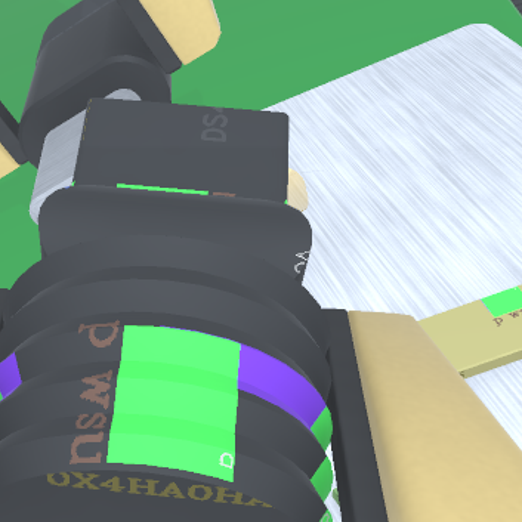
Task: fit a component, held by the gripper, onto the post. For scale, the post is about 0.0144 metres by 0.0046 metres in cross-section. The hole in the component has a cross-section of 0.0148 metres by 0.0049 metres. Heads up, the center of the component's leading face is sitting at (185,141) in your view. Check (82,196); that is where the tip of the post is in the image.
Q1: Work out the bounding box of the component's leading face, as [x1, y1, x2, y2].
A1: [87, 94, 290, 185]

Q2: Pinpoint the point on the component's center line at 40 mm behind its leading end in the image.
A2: (149,481)

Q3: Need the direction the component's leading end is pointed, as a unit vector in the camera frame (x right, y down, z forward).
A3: [0.11, -0.81, 0.58]

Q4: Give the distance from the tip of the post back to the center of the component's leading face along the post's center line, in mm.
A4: 2 mm

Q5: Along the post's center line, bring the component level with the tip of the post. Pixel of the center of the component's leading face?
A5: (185,132)

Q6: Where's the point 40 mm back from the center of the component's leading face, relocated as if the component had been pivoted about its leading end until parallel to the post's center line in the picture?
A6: (193,386)

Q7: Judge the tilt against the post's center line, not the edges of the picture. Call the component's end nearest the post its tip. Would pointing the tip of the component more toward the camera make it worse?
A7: Yes

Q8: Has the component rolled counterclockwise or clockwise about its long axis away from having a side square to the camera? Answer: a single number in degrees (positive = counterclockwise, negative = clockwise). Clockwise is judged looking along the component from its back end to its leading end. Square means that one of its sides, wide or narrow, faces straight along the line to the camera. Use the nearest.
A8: 1

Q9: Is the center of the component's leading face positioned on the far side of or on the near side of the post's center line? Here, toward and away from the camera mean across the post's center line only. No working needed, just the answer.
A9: near side

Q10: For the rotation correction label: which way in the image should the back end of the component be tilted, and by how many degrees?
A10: Right, 4°

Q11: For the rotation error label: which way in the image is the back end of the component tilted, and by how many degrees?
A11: Left, 4°

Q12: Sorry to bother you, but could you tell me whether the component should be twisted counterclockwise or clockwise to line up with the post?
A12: Counterclockwise

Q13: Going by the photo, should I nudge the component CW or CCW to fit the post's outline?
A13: Nudge it 35° CCW.
